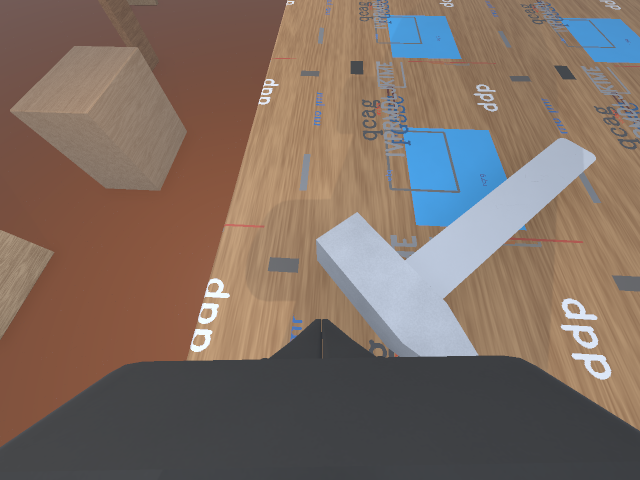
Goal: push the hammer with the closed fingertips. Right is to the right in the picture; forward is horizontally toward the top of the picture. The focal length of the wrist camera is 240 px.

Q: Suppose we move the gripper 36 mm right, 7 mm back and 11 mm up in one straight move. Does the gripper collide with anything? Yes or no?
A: Yes

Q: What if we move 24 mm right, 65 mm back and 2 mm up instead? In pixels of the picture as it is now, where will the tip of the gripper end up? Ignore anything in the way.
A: (376, 470)
